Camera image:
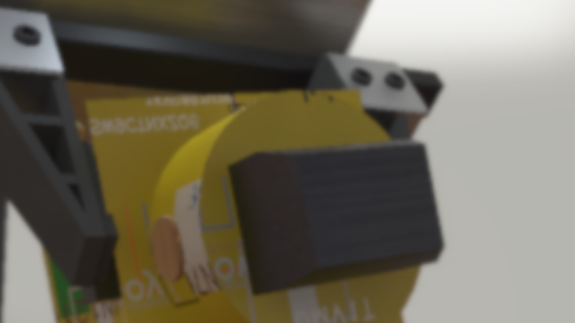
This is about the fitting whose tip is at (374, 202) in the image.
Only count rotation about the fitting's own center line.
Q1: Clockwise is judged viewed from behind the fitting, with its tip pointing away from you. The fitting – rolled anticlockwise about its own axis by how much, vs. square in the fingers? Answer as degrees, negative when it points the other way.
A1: -8.6
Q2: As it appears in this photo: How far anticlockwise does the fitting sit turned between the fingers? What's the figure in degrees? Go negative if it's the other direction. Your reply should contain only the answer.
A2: 8.6
